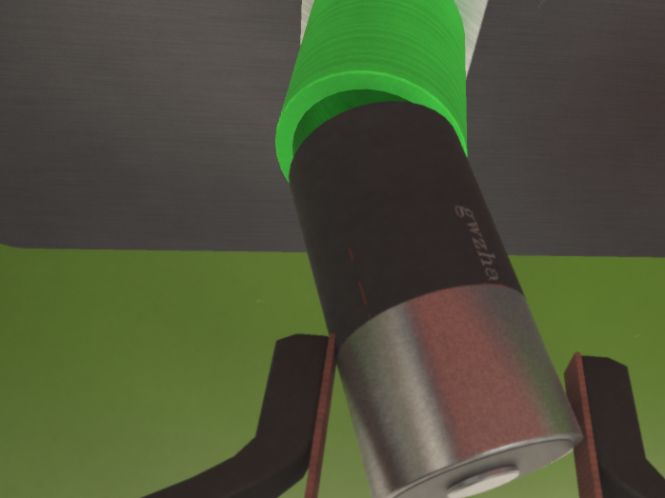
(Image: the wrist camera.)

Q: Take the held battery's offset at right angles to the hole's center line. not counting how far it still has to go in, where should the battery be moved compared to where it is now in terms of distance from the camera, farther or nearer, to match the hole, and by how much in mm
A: farther, 11 mm

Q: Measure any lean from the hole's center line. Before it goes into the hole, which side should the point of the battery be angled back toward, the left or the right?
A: It should be angled back toward the right.

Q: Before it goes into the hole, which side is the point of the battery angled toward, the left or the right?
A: It's angled toward the left.

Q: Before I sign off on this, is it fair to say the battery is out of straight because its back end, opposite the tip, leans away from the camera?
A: Yes

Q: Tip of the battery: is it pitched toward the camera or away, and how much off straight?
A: Toward, 8°

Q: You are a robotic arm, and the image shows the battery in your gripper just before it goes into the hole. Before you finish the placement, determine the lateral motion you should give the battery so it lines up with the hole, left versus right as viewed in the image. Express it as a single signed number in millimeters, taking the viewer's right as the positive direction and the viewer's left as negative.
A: -1 mm

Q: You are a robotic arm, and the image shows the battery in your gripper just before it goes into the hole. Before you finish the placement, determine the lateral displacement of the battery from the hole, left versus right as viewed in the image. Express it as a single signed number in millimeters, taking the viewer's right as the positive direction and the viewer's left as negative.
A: +1 mm
